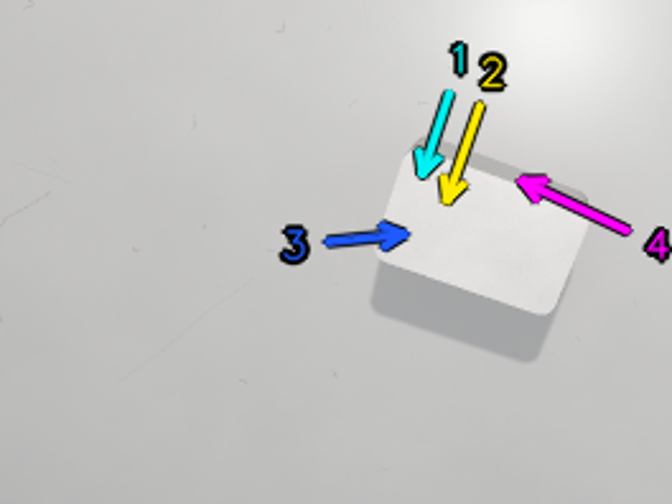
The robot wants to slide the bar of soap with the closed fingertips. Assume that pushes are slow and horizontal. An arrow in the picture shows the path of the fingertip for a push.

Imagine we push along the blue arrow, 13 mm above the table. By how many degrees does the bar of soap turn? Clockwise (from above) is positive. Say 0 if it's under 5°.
0

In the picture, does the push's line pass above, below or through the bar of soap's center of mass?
Through it

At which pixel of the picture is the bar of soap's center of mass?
(484, 225)

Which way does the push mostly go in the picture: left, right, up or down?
right

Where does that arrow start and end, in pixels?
From (328, 241) to (403, 234)
